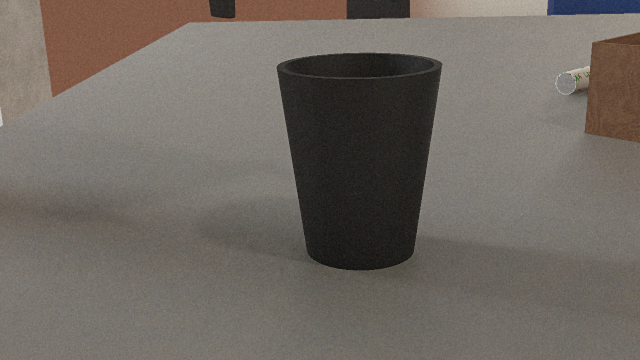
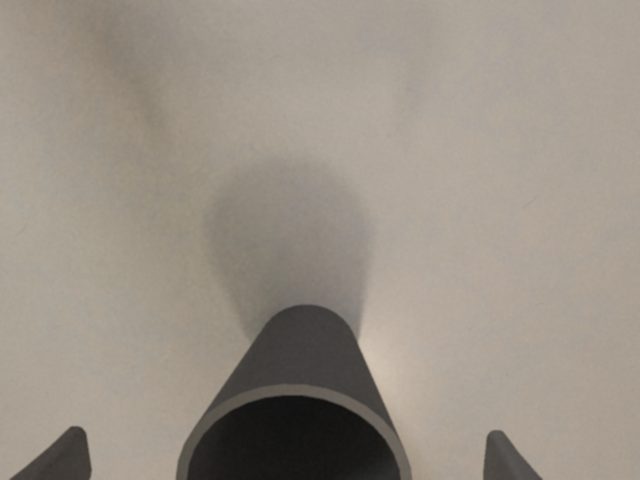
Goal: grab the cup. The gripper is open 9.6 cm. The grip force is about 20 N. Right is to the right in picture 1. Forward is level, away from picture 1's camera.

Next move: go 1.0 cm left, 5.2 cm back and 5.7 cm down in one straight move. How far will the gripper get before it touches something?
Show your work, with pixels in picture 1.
Path of the gripper's tip: (311, 9) to (290, 155)
Height above the table: 11.2 cm to 5.5 cm
After 3.2 cm, a finger hits the cup at (388, 54).
Answer: About 3.2 cm
